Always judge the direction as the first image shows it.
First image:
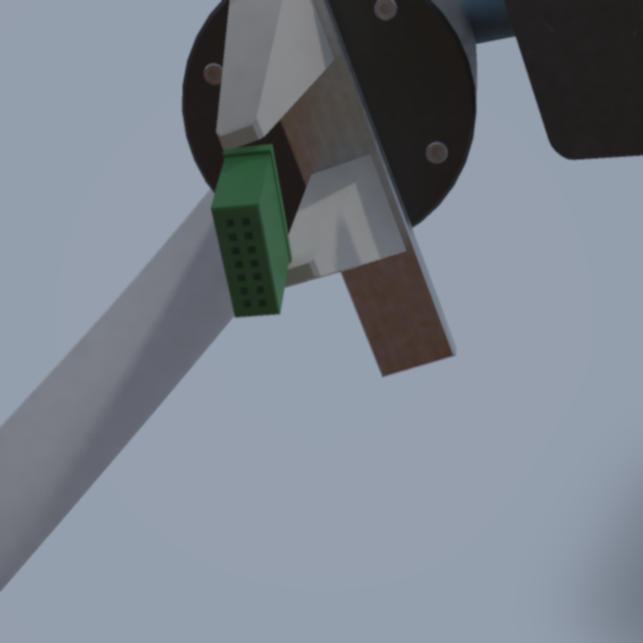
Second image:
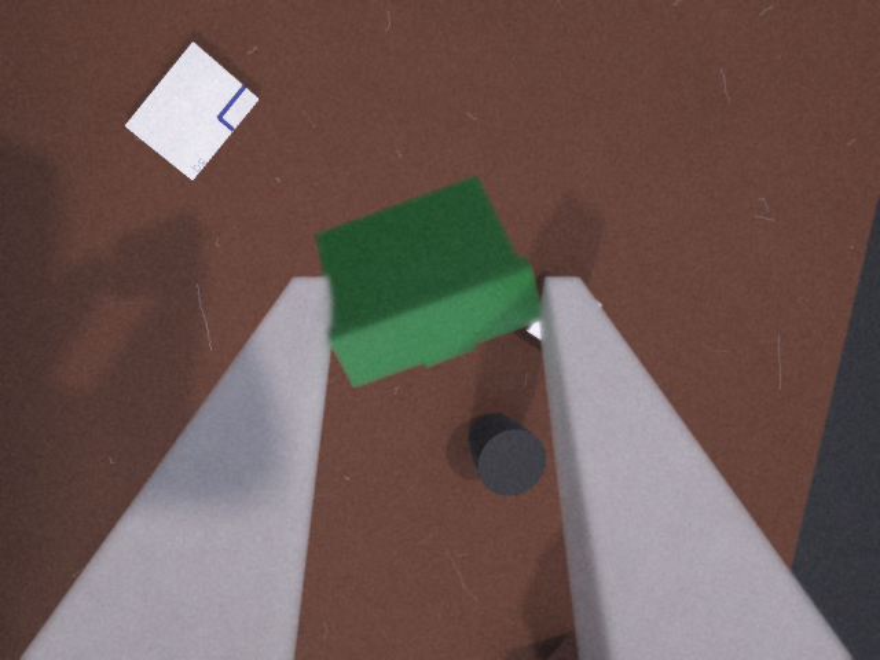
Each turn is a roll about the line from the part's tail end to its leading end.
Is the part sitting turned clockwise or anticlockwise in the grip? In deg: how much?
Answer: clockwise, 15°
